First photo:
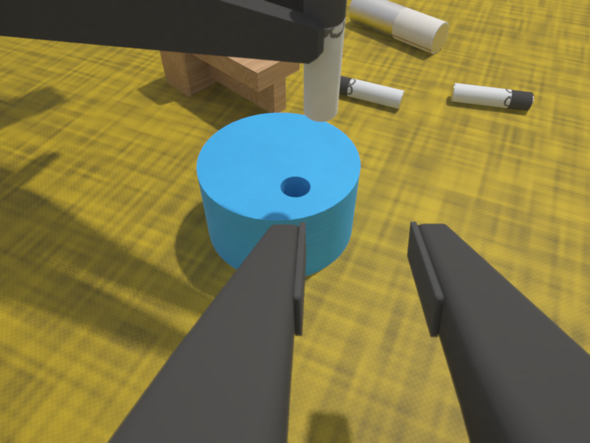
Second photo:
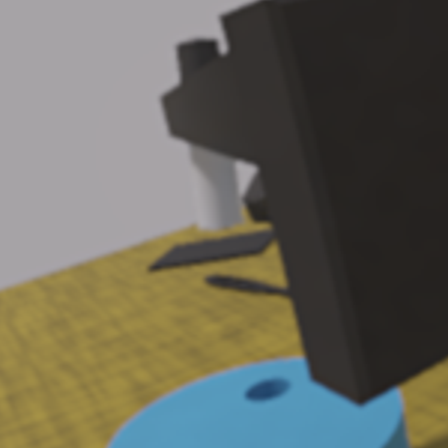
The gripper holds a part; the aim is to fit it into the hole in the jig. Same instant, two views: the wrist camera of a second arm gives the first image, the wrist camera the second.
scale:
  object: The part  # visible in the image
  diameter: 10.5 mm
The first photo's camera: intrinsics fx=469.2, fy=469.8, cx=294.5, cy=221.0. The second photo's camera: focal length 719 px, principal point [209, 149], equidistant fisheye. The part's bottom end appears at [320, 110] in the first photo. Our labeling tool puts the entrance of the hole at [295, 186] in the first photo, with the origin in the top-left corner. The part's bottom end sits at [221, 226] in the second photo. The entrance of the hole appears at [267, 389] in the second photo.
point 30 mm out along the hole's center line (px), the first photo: [295, 121]
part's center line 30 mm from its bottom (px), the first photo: [324, 23]
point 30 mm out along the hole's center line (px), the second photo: [236, 272]
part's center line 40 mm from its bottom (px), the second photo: [199, 58]
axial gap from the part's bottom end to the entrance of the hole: 38.9 mm
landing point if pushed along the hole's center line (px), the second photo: [260, 373]
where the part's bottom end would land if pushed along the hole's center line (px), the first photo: [316, 199]
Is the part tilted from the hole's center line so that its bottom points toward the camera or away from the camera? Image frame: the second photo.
toward
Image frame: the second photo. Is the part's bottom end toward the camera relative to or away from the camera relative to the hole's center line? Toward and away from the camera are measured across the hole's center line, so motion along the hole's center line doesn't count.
away
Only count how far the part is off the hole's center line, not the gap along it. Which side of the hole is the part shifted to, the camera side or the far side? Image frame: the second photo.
The far side, 10.4 mm.
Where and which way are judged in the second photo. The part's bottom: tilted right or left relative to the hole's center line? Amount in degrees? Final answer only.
left, 7°
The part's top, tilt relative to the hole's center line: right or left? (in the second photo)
right
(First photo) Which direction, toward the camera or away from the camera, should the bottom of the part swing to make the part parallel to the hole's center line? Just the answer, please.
toward
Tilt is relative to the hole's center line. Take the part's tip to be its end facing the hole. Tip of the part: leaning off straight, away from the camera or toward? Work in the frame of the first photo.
Away
